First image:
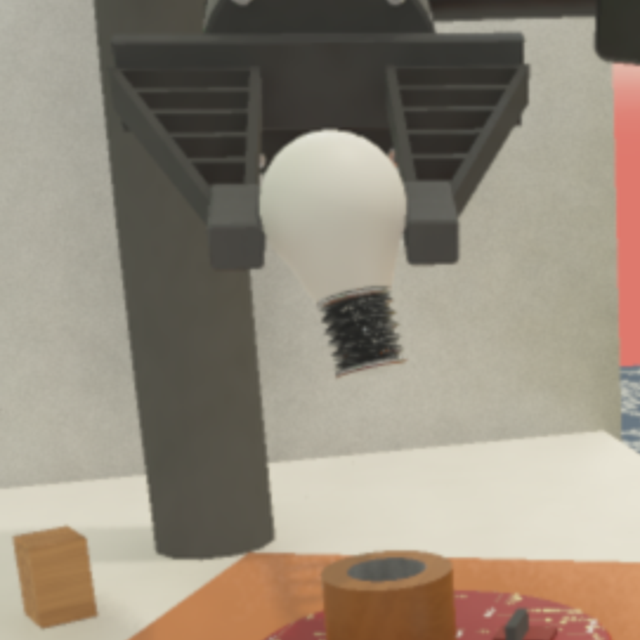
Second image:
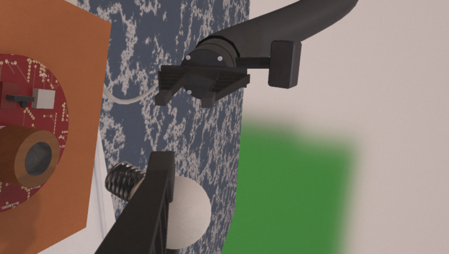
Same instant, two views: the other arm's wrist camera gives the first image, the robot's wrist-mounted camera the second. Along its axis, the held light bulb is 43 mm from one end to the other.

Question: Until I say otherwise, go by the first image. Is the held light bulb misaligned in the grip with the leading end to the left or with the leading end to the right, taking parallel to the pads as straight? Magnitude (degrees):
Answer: right, 10°
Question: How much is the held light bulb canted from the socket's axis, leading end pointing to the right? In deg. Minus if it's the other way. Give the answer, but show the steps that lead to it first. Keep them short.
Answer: Leading end at (371, 371)
30 mm back along its center line: (333, 208)
If it were straight, that would be at (358, 201)
The difference has a component of 25.6 px to the left
At about 5.65 px/mm, that's 25.6 / 5.65 = 4.5 mm
Its back end leans asin(4.5 / 30) = 9° that way, so its leading end points to the right
Answer: 9
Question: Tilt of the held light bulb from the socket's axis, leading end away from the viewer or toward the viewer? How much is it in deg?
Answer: toward, 15°
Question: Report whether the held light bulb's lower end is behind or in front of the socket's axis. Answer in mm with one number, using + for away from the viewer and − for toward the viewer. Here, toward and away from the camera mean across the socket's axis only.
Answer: 0.1
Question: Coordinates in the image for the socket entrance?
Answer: (386, 569)
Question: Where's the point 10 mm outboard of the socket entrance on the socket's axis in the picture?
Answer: (382, 518)
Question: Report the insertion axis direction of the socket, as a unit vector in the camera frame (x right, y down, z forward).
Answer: [0.05, 0.95, 0.30]
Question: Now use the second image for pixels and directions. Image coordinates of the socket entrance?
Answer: (38, 158)
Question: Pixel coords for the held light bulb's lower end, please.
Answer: (117, 175)
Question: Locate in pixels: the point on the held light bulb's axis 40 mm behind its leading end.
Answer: (197, 224)
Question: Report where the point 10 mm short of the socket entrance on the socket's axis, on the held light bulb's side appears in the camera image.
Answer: (58, 163)
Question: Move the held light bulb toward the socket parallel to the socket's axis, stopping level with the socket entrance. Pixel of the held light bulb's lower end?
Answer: (38, 158)
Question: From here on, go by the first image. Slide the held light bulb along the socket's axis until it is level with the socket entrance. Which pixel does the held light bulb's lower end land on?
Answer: (387, 569)
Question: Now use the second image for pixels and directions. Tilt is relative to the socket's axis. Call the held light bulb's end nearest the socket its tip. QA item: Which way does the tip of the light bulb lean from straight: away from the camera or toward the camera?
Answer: The tip leans 7° away from the camera.
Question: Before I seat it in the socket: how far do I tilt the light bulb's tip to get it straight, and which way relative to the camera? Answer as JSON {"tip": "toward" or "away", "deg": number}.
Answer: {"tip": "toward", "deg": 7}
